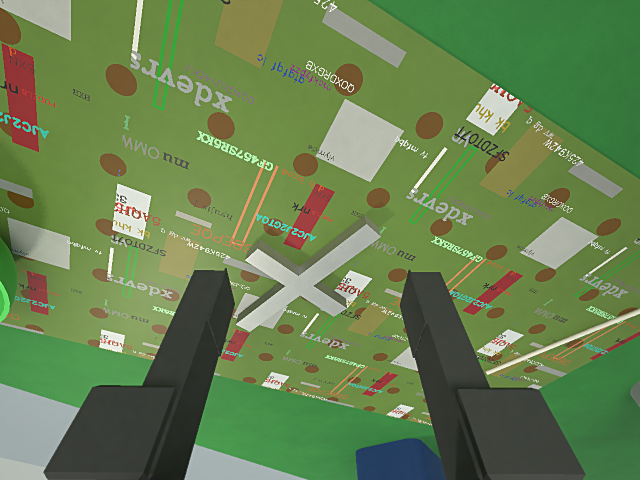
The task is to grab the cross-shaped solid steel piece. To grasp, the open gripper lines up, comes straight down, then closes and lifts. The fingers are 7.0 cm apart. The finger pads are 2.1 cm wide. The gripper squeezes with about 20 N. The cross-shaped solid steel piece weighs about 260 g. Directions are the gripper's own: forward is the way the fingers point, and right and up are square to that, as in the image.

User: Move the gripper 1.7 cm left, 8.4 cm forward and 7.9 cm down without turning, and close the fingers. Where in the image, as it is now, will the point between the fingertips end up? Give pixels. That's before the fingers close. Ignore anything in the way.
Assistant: (295, 278)

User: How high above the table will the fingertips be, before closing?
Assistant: 0.3 cm

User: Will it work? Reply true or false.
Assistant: true
